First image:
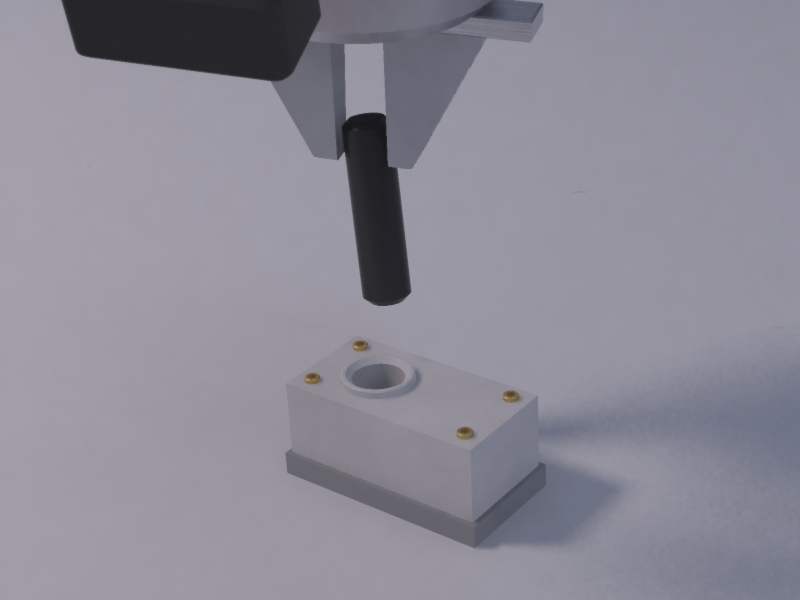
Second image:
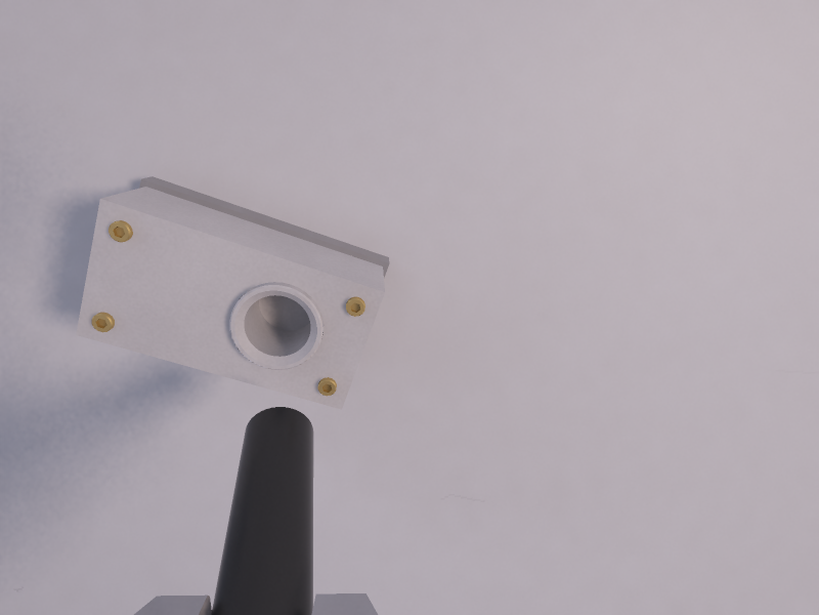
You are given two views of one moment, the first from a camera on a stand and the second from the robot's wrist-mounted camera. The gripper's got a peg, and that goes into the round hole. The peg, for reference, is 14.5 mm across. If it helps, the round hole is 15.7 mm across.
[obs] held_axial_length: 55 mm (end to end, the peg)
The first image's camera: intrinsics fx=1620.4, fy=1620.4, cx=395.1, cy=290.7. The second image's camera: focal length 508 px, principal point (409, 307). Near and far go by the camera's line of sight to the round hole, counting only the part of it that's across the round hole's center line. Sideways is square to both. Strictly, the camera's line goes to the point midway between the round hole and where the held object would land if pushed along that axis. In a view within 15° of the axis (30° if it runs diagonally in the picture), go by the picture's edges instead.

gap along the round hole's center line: 14.3 mm
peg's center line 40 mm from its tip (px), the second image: (264, 598)
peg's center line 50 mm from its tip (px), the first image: (368, 135)
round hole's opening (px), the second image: (276, 329)
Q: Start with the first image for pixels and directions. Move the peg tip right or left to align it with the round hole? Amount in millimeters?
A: left, 4.1 mm
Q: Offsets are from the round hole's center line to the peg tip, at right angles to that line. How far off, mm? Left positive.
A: -4.1 mm
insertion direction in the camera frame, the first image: [0.05, 0.88, 0.46]
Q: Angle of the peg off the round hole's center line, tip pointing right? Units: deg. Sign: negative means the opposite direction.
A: 3.1
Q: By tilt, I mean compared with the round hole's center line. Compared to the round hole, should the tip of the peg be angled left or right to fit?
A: Left.
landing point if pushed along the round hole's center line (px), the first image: (390, 341)
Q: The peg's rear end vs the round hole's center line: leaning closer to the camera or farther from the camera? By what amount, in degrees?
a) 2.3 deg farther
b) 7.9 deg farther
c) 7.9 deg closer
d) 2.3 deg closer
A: b
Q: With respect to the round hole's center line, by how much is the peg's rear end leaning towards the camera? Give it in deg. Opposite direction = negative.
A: -7.9
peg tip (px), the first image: (387, 299)
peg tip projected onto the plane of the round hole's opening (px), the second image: (289, 396)
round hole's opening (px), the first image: (378, 372)
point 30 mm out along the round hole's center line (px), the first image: (372, 280)
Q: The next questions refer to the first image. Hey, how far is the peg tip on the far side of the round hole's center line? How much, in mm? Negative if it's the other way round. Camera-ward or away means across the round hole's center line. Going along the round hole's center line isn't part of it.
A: 17.4
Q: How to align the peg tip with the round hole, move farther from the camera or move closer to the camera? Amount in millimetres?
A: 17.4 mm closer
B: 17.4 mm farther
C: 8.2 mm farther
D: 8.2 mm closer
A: A
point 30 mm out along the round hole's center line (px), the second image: (247, 391)
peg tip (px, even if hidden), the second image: (280, 428)
